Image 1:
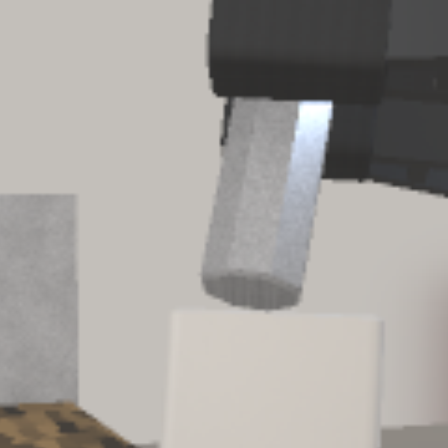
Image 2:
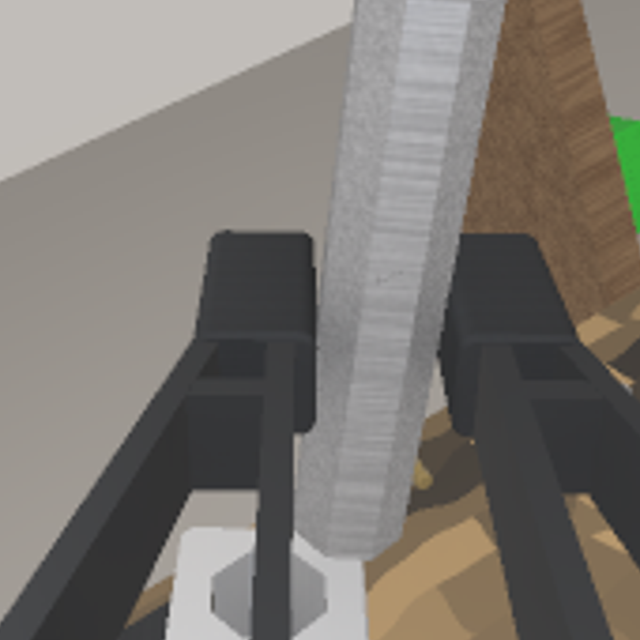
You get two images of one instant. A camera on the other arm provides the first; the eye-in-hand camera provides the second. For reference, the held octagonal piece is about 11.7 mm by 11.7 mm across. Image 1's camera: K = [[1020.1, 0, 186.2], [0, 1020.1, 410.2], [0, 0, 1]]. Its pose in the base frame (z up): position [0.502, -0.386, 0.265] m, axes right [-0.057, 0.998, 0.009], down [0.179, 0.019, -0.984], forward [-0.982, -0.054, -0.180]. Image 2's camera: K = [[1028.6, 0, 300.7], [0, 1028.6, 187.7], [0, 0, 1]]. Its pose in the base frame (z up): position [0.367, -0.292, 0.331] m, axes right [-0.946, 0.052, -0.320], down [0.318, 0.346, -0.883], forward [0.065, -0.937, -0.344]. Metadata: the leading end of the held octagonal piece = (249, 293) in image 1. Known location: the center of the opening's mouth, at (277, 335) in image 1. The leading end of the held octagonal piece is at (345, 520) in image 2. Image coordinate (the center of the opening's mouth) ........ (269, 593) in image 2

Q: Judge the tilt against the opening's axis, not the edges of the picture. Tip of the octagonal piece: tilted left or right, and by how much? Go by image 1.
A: Left by 6°

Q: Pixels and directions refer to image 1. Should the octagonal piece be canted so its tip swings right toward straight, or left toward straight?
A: Right

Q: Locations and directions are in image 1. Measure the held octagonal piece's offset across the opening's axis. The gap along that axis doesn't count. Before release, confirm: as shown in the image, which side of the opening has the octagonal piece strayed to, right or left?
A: Left

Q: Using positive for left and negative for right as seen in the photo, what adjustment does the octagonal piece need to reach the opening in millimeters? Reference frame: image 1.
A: -3 mm

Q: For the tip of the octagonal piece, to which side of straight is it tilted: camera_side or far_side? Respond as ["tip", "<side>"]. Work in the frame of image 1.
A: ["tip", "camera_side"]

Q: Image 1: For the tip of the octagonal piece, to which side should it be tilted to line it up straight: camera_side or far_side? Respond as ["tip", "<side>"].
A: ["tip", "far_side"]

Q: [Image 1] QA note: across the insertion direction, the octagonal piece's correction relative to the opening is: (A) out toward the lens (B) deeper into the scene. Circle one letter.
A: A

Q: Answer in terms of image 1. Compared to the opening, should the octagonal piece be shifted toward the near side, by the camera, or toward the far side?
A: Toward the near side, 9 mm.

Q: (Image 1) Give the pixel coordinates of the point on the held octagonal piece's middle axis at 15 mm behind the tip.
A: (270, 177)

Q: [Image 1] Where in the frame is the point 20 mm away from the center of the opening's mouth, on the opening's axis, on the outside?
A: (287, 160)

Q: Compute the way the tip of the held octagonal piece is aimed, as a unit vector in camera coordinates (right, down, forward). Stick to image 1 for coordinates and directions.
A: [-0.18, 0.96, -0.22]

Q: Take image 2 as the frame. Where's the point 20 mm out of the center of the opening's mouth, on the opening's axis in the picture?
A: (268, 442)

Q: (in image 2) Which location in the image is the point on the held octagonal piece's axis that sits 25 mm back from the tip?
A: (374, 339)

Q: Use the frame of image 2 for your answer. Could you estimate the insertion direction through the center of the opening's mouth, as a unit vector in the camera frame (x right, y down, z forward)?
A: [-0.01, 0.92, 0.38]

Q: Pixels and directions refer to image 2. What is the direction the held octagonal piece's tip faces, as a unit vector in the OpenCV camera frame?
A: [-0.09, 0.87, 0.48]

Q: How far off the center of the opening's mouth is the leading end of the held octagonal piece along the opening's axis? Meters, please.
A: 0.007 m

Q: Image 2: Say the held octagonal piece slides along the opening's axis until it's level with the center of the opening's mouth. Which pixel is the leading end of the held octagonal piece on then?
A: (344, 569)

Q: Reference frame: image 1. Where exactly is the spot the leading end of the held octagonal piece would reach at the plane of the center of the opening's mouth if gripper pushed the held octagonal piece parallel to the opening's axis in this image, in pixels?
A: (246, 350)
